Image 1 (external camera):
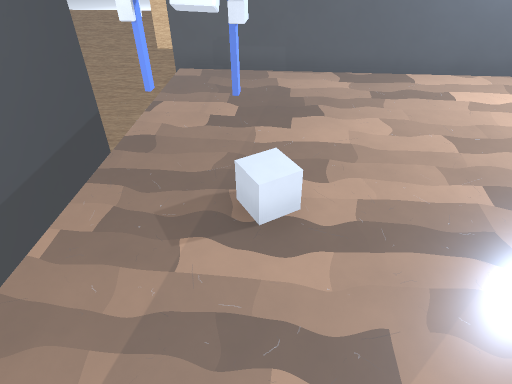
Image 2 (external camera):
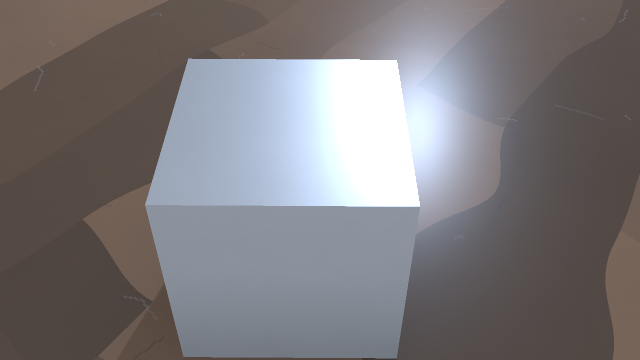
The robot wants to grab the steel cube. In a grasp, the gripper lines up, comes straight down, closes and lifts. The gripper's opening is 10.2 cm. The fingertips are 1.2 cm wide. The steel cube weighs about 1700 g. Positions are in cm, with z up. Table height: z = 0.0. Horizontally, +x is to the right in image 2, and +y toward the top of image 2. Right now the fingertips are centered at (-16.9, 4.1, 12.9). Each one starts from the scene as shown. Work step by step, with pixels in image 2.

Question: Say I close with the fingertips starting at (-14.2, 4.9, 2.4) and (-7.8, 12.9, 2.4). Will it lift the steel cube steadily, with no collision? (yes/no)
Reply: Open fingertips: (1, 346) and (278, 141)
Their height above the table: 2.4 cm
Way in: clear.
The fingers overlap it by 3.7 cm from their tips.
They meet a corner or a slope.
That's too steep for friction to hold.
Answer: no

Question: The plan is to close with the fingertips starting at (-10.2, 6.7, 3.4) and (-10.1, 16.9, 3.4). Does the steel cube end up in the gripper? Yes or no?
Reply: Open fingertips: (171, 263) and (221, 52)
Their height above the table: 3.4 cm
Way in: a finger hits the steel cube at (174, 206).
Answer: No
